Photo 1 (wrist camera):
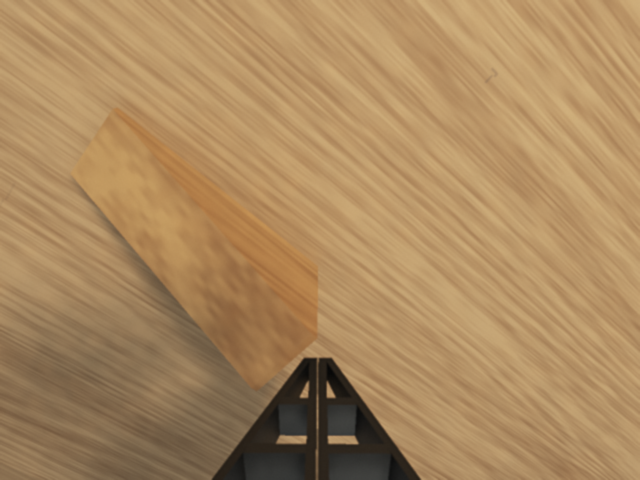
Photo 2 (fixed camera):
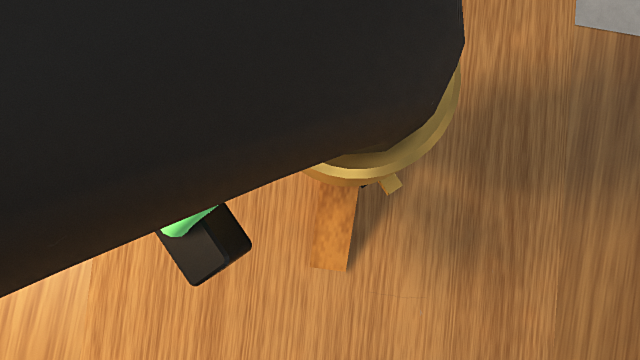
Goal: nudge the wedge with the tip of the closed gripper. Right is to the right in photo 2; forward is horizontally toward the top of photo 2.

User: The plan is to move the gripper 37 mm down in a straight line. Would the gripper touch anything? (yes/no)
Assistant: yes
